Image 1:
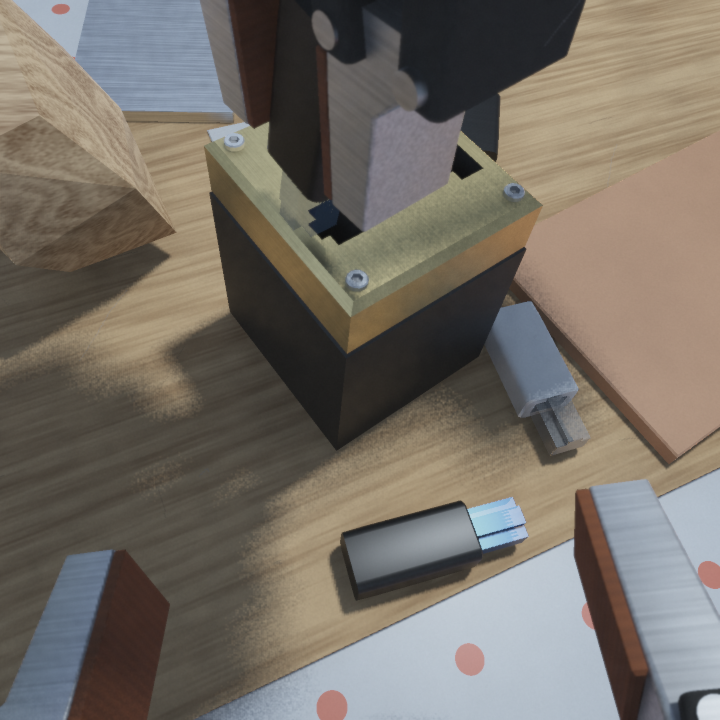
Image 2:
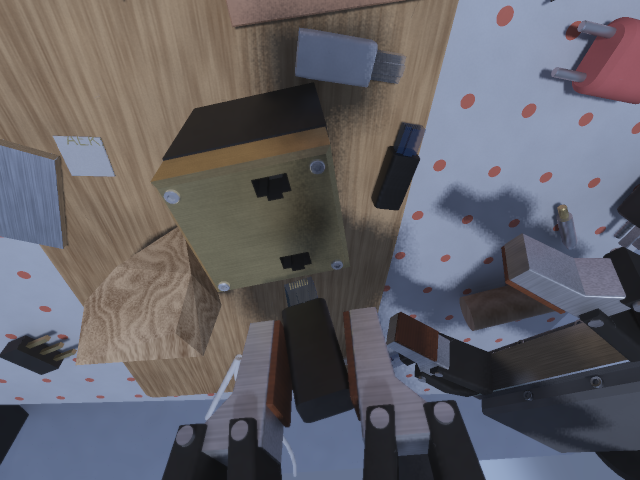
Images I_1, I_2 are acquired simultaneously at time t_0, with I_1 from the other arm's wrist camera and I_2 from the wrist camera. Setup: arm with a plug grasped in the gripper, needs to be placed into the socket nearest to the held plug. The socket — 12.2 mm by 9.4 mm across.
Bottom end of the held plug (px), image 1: (307, 212)
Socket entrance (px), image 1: (335, 221)
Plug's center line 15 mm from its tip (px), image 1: (316, 163)
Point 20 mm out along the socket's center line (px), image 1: (339, 153)
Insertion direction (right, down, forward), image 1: [-0.07, 0.50, 0.86]
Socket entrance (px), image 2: (295, 260)
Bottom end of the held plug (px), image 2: (299, 285)
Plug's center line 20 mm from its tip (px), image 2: (308, 324)
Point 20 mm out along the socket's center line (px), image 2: (297, 298)
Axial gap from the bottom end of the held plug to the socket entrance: 7.1 mm
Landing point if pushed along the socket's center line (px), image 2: (299, 272)
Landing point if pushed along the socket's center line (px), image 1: (307, 234)
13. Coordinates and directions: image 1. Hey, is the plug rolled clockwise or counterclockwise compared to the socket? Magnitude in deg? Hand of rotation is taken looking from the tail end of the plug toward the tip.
Counterclockwise, 1.5 degrees
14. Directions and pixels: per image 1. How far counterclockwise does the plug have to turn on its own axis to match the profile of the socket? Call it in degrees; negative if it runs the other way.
-1.5
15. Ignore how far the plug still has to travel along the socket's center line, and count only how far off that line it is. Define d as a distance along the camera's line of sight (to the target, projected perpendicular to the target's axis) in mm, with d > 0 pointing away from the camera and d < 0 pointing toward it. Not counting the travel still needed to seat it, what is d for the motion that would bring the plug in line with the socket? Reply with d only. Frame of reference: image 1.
4.2
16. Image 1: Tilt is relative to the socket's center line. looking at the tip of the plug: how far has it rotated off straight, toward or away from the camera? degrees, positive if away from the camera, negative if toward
+4.5°
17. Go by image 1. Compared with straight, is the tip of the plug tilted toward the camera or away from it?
The tip is tilted 4.5° away from the camera.
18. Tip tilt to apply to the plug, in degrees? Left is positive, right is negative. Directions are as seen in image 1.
-6.2°
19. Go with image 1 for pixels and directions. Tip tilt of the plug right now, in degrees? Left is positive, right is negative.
+6.2°
